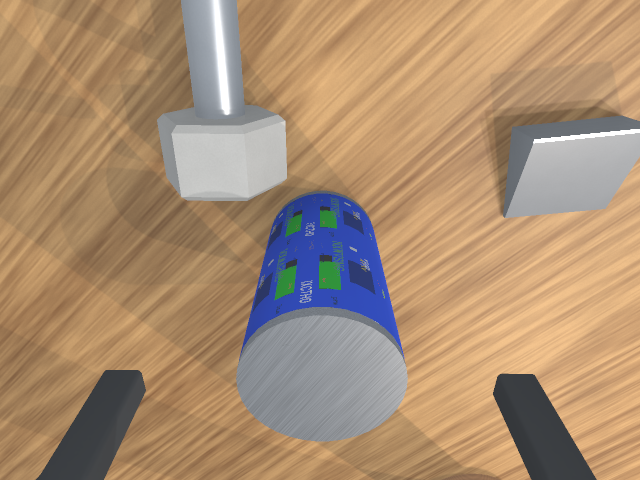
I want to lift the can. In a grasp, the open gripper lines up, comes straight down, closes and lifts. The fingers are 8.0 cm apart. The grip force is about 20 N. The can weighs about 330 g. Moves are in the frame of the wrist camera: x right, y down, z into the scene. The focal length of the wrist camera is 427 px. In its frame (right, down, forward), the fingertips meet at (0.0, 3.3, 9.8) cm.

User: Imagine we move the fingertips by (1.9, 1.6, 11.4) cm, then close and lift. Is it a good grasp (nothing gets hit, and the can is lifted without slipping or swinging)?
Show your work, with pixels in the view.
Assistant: Open fingertips: (276, 336) and (438, 338)
Their height above the table: 7.7 cm
Way in: a finger hits the can at (264, 414).
Answer: No

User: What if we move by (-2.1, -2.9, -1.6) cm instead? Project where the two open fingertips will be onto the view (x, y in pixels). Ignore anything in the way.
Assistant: (3, 255) and (419, 259)

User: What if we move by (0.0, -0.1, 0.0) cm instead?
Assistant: (144, 375) and (494, 379)

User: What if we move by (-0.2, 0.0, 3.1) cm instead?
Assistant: (182, 346) and (446, 348)

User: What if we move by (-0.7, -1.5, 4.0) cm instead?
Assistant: (175, 292) and (423, 295)

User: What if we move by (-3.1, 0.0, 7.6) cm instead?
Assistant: (146, 318) and (342, 320)

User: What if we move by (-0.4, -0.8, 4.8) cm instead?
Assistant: (191, 310) and (426, 312)

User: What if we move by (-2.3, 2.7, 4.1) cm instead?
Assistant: (125, 421) and (372, 424)

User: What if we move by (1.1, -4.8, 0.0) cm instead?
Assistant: (194, 169) and (544, 172)
